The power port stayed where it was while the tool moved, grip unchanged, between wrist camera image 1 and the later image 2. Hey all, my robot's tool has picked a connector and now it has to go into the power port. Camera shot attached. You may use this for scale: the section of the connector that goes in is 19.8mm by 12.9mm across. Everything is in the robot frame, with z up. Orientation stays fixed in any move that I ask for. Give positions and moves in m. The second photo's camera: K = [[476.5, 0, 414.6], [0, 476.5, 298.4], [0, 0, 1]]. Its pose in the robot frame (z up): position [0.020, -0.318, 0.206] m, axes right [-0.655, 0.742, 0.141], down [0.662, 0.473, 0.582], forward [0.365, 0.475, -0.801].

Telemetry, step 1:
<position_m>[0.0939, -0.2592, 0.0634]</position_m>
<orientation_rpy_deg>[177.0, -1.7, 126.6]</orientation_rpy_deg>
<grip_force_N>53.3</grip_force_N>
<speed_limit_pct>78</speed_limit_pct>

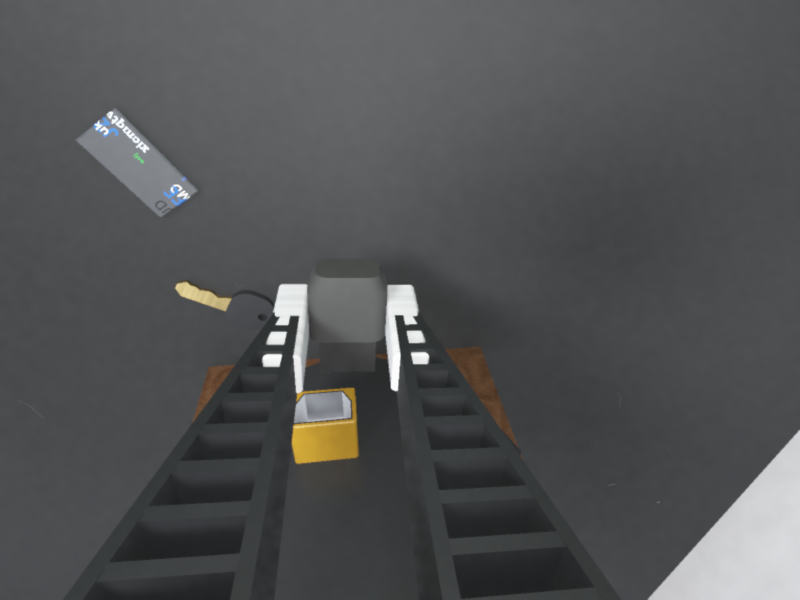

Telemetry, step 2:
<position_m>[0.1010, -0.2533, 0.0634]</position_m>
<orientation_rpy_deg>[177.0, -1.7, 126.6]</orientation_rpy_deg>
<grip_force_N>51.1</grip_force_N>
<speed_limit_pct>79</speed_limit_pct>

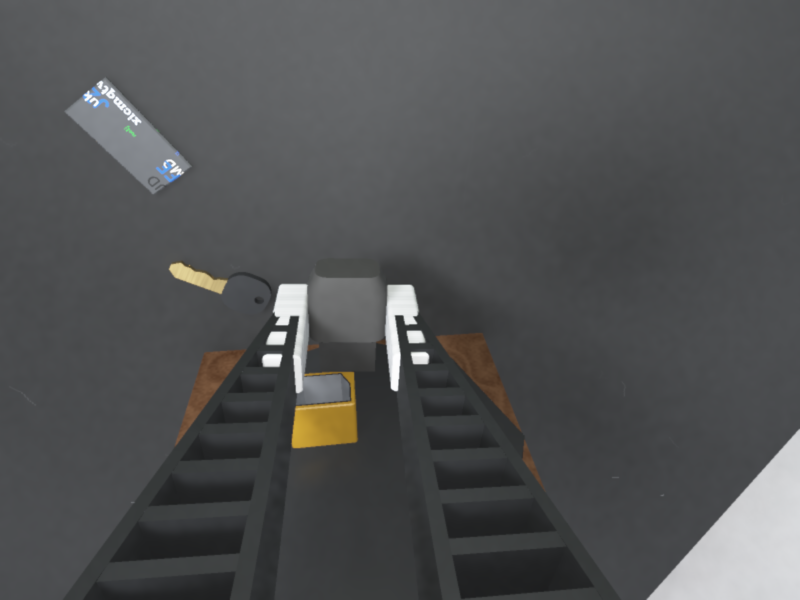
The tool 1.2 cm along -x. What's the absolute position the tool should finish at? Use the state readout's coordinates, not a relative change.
[0.0890, -0.2533, 0.0634]

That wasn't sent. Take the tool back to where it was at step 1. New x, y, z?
[0.0939, -0.2592, 0.0634]
